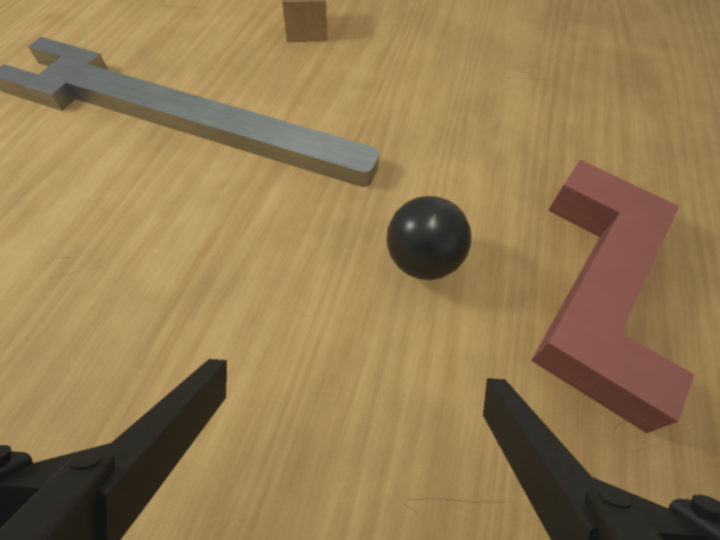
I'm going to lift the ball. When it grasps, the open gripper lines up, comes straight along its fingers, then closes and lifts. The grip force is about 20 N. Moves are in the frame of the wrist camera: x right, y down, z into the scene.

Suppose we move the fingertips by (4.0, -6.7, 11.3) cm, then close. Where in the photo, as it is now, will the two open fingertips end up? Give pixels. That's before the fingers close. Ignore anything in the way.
(362, 205) and (500, 214)

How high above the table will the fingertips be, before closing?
2.4 cm

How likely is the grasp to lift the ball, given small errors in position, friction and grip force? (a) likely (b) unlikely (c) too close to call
a
